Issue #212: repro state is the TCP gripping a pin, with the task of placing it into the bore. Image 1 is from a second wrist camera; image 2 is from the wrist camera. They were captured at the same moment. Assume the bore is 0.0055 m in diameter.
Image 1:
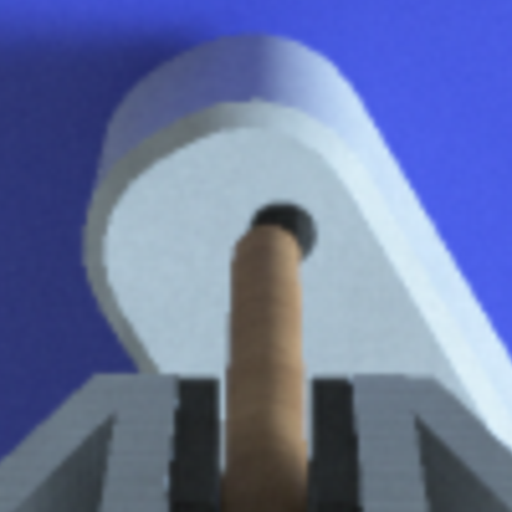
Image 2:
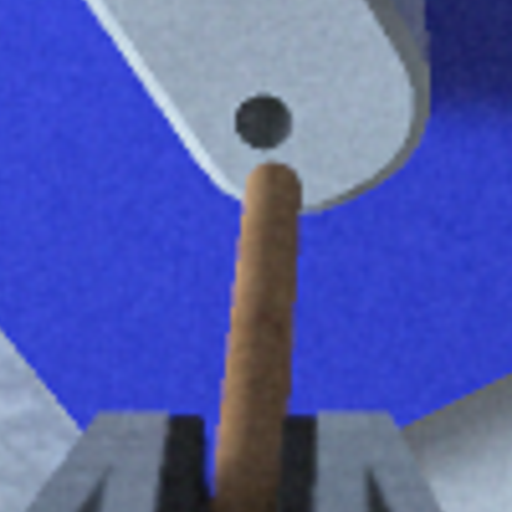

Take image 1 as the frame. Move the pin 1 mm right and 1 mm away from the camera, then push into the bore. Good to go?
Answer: Yes. It's already straight, so go ahead.

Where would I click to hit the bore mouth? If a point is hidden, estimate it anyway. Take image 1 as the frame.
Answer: [281, 234]

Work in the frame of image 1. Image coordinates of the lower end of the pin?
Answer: [265, 256]

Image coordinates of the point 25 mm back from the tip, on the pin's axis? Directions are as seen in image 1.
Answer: [265, 363]

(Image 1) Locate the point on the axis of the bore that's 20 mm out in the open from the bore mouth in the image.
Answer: [282, 312]

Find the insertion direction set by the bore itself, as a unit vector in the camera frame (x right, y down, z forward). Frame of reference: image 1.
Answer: [0.02, -0.33, 0.94]

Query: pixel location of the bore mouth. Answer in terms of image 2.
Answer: [263, 122]

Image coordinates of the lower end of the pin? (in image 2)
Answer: [273, 185]

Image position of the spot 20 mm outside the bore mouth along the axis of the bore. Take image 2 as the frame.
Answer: [254, 219]

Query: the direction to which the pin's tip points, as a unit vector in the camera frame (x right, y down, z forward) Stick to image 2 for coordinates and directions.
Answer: [0.00, -0.59, 0.80]

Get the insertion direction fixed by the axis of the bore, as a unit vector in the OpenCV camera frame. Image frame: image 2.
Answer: [0.00, -0.59, 0.80]

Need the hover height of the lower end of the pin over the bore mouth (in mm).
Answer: 11 mm

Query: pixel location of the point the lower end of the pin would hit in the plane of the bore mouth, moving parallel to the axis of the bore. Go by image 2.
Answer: [277, 136]

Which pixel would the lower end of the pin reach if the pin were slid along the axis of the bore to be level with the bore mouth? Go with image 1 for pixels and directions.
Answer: [266, 218]

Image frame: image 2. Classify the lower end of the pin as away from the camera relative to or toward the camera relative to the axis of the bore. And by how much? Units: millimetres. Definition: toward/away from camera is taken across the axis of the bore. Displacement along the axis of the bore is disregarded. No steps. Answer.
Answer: Away, 1 mm

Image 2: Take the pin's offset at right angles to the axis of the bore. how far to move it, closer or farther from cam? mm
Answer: closer, 1 mm
